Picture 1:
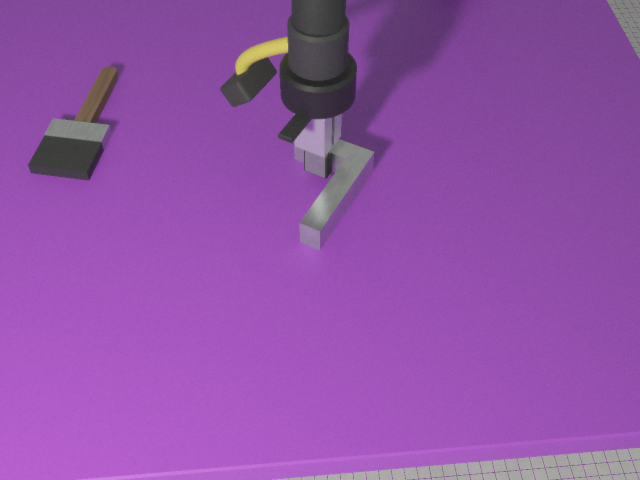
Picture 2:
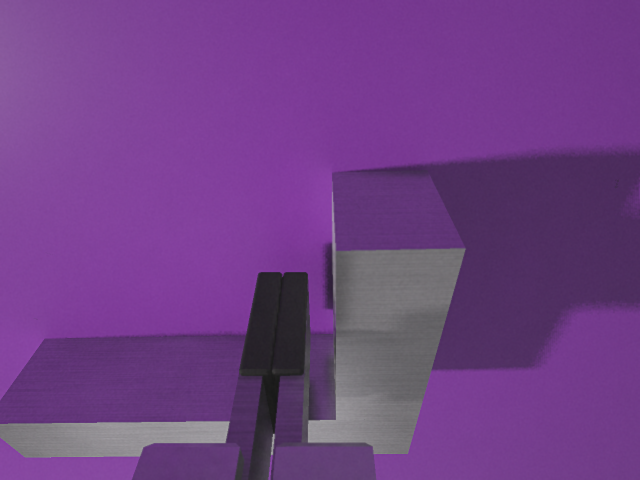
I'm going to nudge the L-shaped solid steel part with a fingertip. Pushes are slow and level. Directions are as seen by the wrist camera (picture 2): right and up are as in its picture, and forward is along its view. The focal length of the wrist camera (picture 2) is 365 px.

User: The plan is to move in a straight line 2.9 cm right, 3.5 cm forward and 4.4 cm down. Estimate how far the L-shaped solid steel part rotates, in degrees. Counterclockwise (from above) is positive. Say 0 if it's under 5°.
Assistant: -30
